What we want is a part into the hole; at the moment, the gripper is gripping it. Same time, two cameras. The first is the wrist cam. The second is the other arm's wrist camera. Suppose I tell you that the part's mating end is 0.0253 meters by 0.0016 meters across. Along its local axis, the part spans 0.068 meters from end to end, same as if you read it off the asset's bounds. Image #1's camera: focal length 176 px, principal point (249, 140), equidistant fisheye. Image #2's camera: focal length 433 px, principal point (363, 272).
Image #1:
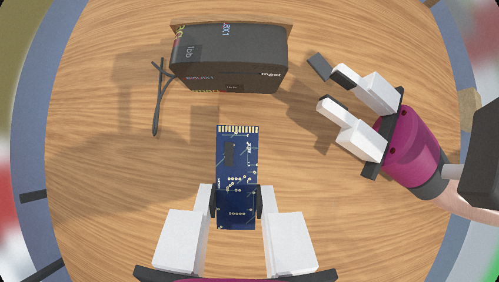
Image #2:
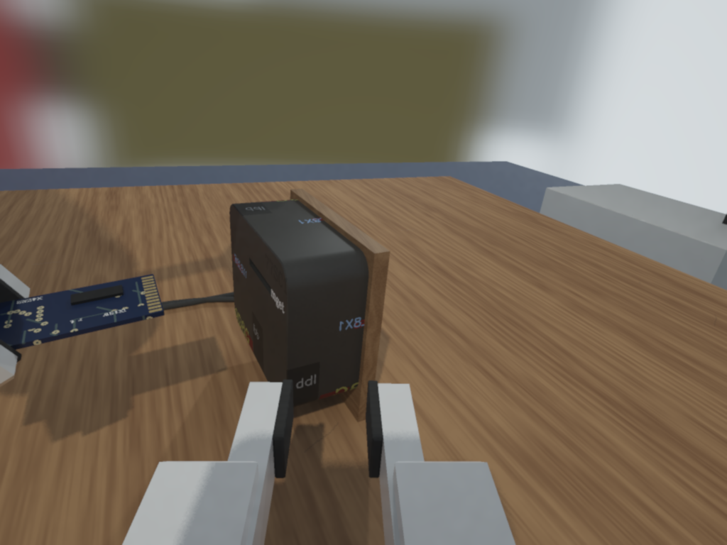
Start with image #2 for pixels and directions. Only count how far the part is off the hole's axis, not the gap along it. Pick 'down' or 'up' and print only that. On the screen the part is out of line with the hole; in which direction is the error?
down

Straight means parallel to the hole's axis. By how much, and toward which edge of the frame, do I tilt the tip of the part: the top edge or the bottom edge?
4° toward the bottom edge

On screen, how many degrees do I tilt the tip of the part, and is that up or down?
4°, down

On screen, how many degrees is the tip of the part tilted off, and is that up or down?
4°, up
